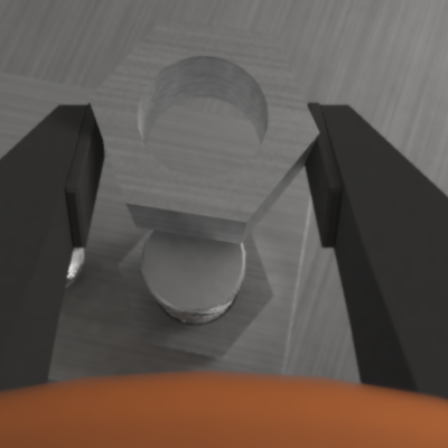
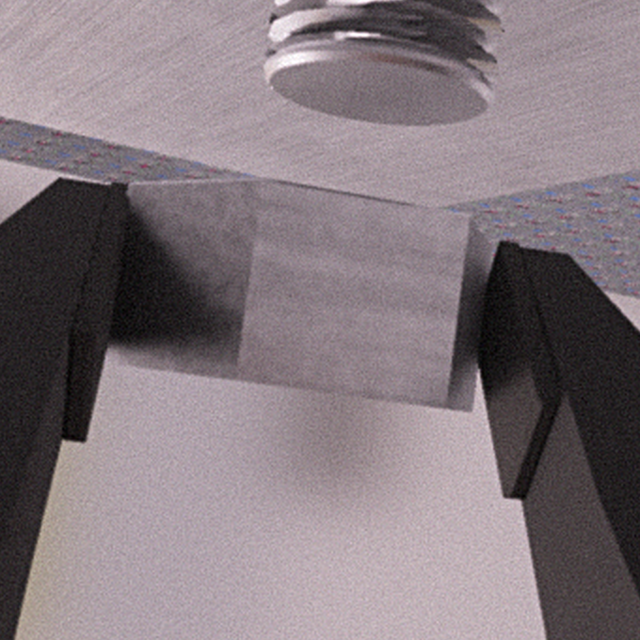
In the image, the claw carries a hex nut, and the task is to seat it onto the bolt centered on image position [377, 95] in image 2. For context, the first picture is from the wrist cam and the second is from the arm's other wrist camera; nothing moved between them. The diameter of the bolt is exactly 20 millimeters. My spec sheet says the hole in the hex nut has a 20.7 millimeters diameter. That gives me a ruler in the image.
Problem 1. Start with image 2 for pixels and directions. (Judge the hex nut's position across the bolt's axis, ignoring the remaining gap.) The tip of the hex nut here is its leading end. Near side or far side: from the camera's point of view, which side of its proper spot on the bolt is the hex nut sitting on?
Far side

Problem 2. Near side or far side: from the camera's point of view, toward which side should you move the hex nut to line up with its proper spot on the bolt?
Near side

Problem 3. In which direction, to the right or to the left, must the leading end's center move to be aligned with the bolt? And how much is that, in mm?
Right, 4 mm

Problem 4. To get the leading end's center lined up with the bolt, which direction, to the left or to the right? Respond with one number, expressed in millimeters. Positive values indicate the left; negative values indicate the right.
-4

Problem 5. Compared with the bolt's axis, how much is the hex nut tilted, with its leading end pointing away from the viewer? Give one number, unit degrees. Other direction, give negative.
-2

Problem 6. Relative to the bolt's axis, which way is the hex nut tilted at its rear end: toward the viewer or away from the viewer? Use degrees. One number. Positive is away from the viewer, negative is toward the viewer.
2
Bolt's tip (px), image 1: [193, 258]
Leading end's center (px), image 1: [203, 149]
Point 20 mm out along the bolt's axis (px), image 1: [191, 240]
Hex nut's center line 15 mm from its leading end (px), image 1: [203, 119]
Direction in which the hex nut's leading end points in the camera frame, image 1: [0.00, 0.32, 0.95]
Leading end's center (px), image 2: [318, 214]
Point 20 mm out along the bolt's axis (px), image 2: [346, 333]
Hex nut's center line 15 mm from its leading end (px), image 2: [297, 368]
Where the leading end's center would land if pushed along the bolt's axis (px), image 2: [328, 141]
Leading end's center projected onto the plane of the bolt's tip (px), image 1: [203, 160]
